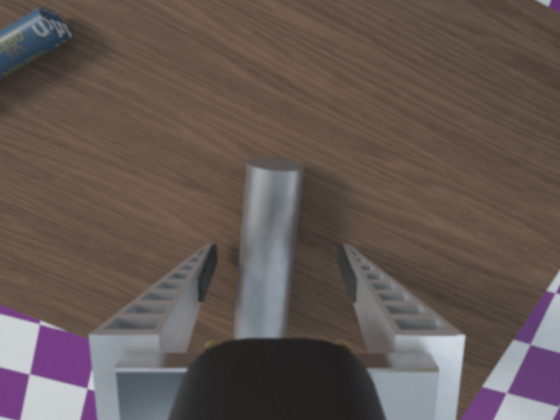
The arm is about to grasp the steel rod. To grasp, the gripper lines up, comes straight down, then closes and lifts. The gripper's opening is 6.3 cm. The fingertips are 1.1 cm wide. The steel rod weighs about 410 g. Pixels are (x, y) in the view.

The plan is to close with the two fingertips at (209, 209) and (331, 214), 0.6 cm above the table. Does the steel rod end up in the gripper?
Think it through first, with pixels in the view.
Way in: clear.
The fingers overlap it by 2.1 cm from their tips.
Width at the pads: 2.7 cm
Once gripped, the pads press on it head-on.
Weight: about 410 g
Center of mass: (267, 251), 1.8 cm horizontally from the middle of where it's gripped
The pads can hold that.
Answer: Yes.
